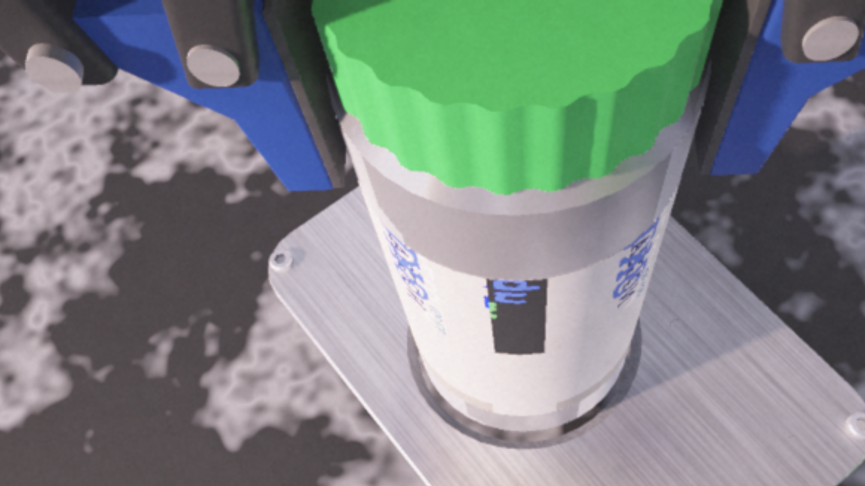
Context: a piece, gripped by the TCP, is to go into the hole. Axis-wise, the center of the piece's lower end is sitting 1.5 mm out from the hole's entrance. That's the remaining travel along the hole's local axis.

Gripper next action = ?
It's lined up and straight, so slide it straight in.
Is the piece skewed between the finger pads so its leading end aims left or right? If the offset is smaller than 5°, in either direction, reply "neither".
neither
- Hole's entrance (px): (523, 336)
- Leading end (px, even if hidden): (523, 336)
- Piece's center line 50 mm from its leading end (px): (520, 194)
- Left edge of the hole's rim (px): (416, 339)
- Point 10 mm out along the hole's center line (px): (522, 315)
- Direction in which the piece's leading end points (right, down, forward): [0.04, 0.33, 0.94]
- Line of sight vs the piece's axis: 25°
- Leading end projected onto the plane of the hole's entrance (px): (523, 339)
